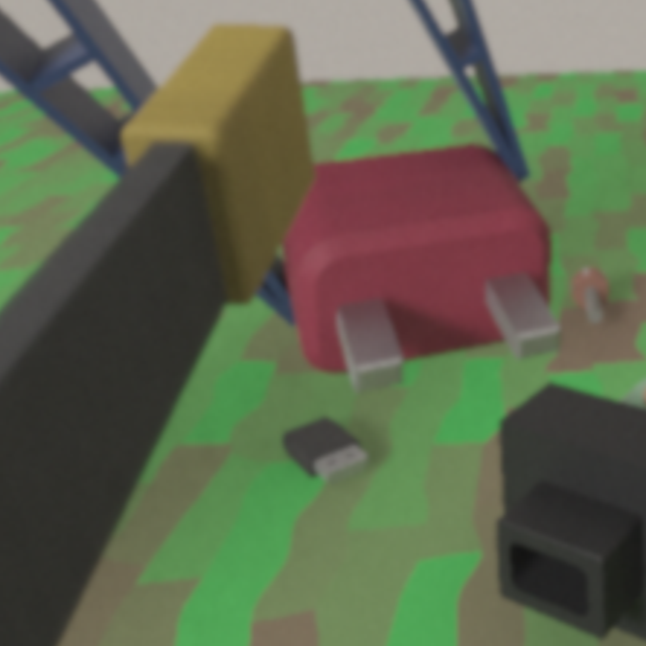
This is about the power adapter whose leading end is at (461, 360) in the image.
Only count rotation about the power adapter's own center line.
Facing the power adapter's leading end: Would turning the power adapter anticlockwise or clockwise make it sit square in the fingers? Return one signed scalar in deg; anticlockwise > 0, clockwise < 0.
27

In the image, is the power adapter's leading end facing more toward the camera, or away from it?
Toward

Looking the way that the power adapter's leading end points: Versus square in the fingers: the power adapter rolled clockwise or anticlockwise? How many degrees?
Anticlockwise, 27°

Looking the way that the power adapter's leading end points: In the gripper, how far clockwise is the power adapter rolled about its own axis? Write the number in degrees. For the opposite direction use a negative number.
-27

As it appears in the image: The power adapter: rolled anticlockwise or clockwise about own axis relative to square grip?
Clockwise
